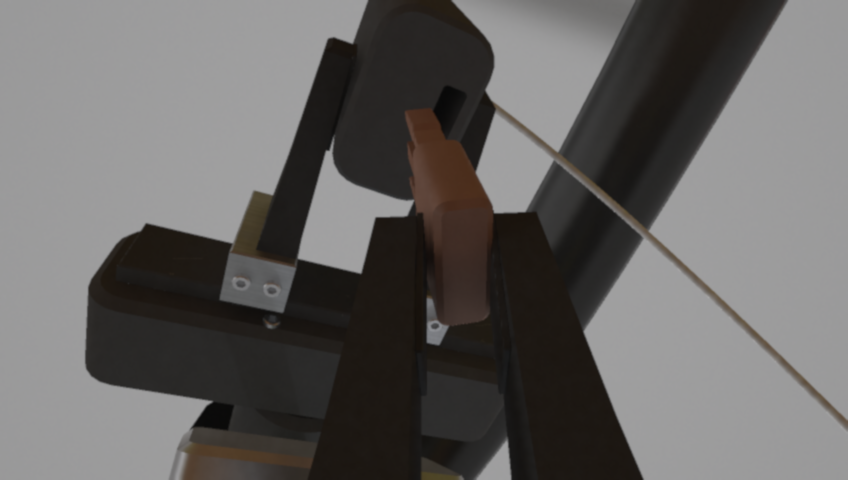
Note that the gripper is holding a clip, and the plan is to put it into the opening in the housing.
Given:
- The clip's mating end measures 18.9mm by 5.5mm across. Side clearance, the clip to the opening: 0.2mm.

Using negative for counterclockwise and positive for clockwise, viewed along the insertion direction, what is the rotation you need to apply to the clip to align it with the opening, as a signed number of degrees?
+27°

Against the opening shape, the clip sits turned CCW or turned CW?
CCW

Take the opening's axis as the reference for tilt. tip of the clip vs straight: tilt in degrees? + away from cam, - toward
-3°

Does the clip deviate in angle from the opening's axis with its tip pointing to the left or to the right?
left

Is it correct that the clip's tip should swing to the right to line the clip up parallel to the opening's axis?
yes
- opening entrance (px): [439, 127]
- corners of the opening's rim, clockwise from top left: [444, 83], [468, 93], [433, 167], [410, 159]
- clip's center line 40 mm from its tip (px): [459, 255]
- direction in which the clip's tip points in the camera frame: [-0.15, -0.55, 0.82]
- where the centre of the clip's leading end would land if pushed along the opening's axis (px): [416, 129]
